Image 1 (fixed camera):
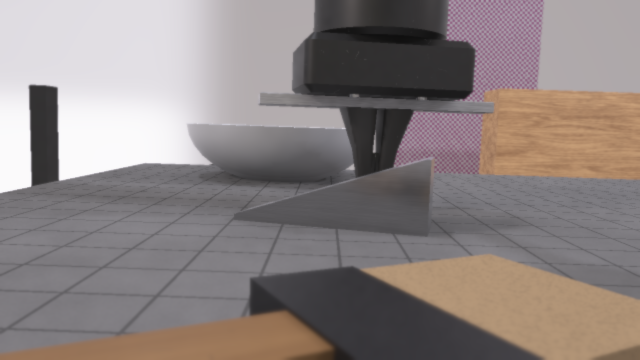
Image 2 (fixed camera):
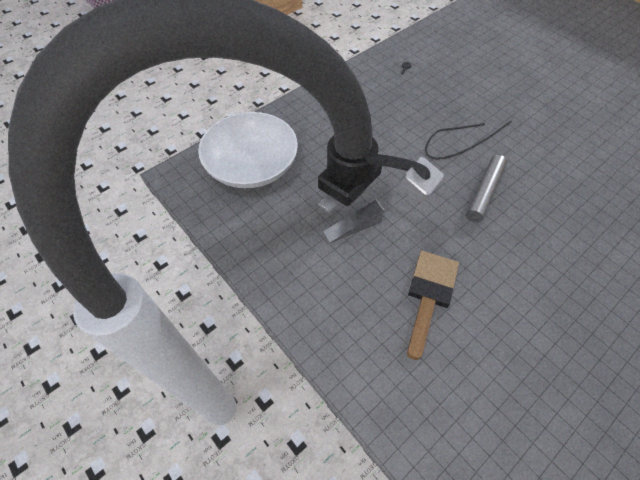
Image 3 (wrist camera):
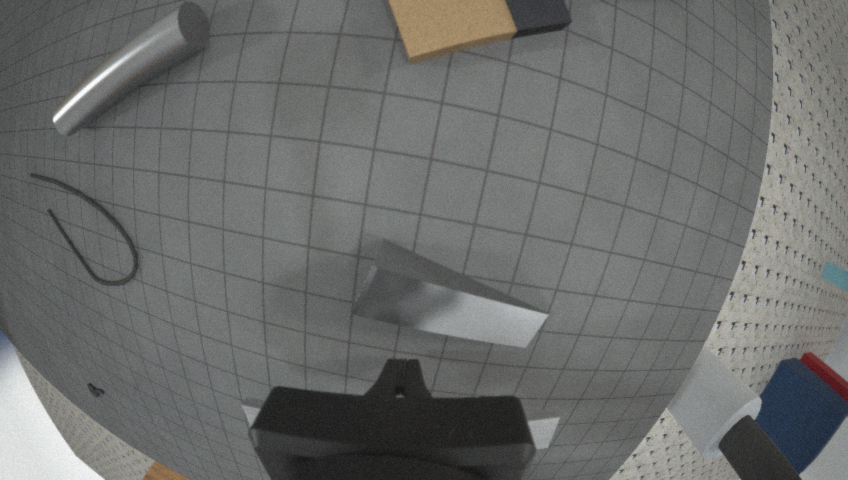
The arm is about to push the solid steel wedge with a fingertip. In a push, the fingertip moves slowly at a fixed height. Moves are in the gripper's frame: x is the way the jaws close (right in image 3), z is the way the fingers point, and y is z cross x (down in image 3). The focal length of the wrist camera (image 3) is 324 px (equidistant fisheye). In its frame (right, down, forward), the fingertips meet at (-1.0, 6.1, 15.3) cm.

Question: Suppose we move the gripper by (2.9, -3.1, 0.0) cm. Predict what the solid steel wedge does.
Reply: It slides, and turns counterclockwise by about 25° (seen from above).
